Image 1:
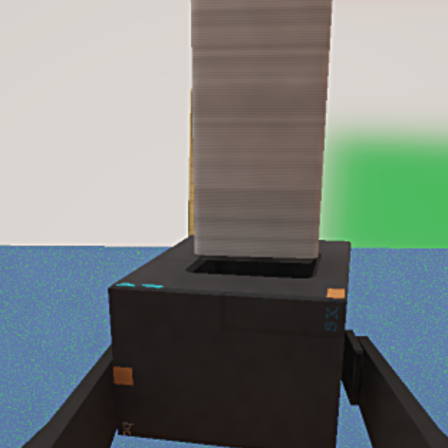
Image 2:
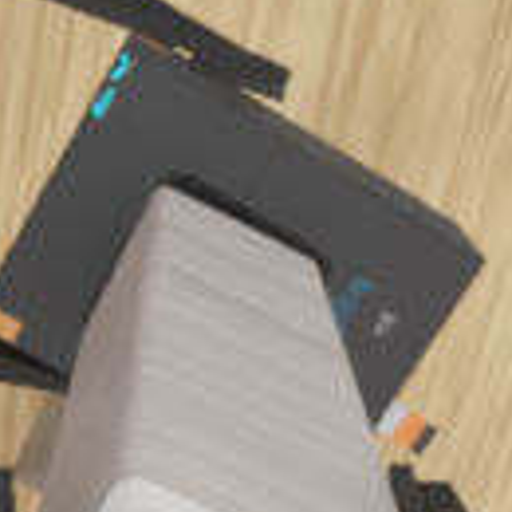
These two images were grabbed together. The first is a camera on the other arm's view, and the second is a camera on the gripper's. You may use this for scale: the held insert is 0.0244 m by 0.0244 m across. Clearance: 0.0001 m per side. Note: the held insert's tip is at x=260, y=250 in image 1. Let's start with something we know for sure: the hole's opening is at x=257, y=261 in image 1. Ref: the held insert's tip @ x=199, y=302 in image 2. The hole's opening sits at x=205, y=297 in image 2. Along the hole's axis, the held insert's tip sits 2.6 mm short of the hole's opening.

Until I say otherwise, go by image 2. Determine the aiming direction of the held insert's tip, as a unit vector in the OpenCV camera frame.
[0.01, -0.36, 0.93]

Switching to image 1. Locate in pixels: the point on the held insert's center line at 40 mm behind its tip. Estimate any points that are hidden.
x=264, y=42

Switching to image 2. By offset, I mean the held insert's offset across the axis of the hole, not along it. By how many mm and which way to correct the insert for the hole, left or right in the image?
0.9 mm right

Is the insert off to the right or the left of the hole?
It's off to the left.

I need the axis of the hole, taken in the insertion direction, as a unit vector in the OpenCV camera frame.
[0.01, -0.36, 0.93]

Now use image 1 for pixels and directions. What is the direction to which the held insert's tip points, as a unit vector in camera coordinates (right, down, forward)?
[0.00, 0.94, 0.35]

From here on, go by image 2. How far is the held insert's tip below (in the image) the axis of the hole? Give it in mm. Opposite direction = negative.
0.2

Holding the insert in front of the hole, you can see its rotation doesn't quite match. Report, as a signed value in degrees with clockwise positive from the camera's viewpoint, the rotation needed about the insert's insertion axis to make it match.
+4 degrees

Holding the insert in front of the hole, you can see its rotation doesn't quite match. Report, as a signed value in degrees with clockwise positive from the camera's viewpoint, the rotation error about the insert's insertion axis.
-4 degrees

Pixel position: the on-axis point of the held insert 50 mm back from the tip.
x=200, y=412

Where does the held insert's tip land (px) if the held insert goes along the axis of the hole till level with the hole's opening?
x=199, y=298

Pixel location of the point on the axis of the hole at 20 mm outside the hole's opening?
x=206, y=333

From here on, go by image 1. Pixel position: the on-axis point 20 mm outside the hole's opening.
x=259, y=165

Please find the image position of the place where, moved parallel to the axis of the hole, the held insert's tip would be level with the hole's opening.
x=259, y=262
